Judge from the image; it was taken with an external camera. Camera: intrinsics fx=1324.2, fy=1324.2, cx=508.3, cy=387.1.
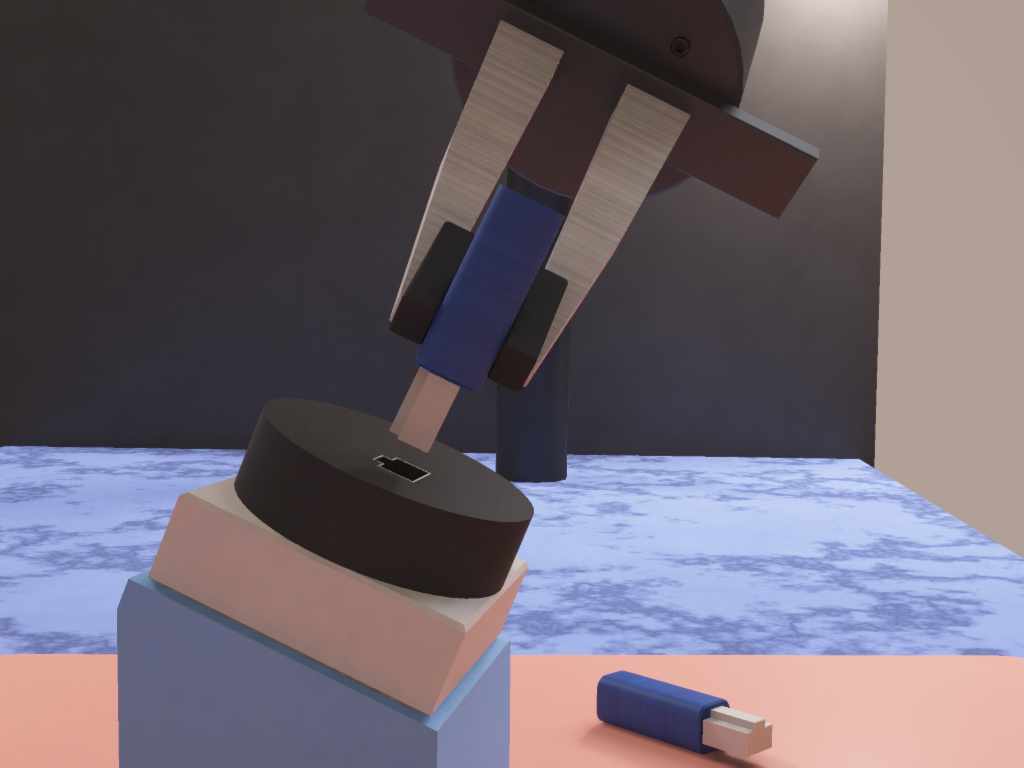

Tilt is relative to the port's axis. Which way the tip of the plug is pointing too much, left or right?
It points too much to the left.
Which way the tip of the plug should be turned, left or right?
It should be turned to the right.
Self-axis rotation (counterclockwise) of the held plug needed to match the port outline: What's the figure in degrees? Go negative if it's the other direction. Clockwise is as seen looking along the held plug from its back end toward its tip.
-12
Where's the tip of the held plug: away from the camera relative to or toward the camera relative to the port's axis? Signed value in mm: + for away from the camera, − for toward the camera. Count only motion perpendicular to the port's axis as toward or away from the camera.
-1
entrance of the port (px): (404, 469)
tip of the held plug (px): (414, 441)
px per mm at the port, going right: 5.0
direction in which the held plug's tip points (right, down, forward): [-0.44, 0.89, 0.12]
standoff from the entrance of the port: 6 mm
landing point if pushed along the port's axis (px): (402, 470)
